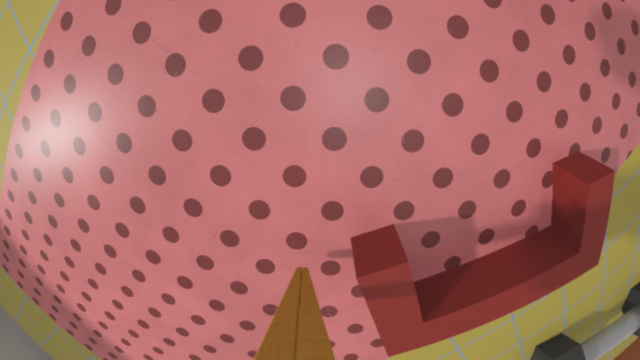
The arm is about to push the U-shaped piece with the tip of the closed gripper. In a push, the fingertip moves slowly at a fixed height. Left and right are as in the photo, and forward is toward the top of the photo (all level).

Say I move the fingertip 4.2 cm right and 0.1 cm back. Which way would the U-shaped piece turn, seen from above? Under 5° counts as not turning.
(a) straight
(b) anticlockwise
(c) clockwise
a

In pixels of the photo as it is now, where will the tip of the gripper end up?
(392, 270)

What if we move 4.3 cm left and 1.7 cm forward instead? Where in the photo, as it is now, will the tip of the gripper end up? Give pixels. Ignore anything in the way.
(207, 236)

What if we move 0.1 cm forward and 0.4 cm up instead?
(301, 273)
